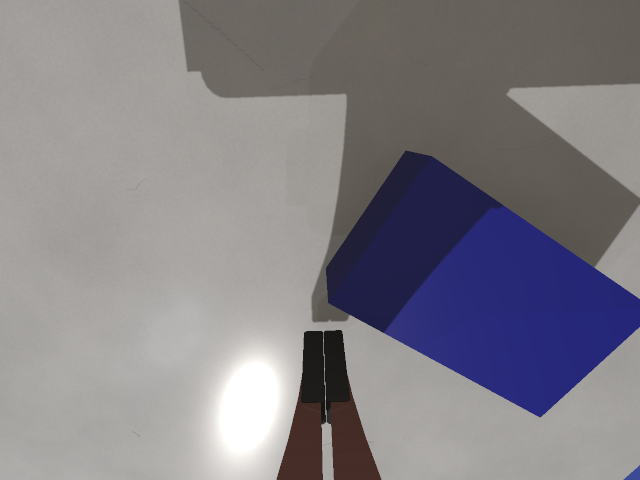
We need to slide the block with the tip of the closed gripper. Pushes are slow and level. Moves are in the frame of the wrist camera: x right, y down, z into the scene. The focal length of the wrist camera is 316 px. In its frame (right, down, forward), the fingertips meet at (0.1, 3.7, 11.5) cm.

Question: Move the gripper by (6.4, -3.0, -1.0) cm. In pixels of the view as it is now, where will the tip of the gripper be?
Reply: (515, 258)

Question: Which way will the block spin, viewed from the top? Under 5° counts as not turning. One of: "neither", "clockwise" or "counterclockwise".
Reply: clockwise
